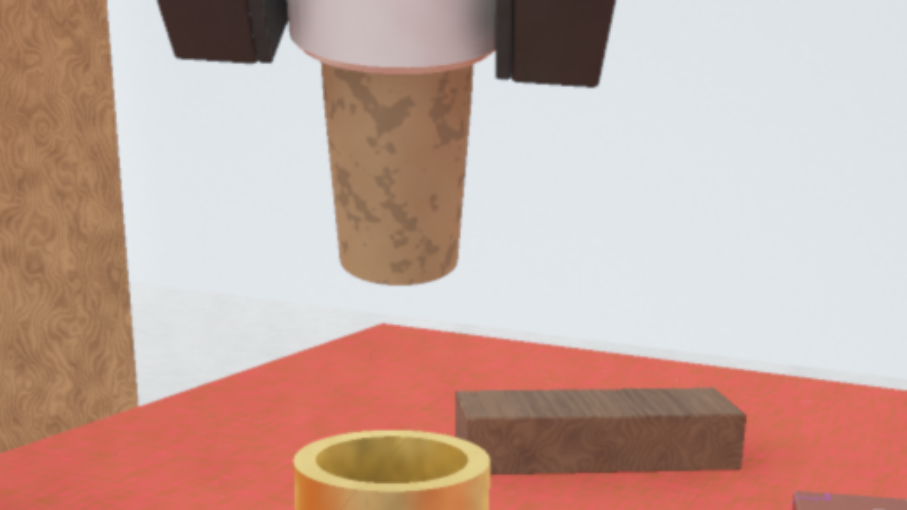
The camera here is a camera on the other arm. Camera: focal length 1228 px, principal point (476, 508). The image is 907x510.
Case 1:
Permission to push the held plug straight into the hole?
Not yet. Tilt the held plug's back end 17° farther from the camera, pivoting on its bottom. Move the held plug 0.8 mm left and 16.6 mm closer to the camera. Then push it straight in.
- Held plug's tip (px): (398, 258)
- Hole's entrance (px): (392, 458)
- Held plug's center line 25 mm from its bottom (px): (397, 46)
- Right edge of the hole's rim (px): (468, 458)
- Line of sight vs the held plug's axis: 64°
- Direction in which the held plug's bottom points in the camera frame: [-0.03, 0.80, 0.60]
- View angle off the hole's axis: 72°
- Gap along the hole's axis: 19.8 mm
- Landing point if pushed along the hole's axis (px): (399, 417)
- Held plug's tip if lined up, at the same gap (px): (391, 283)
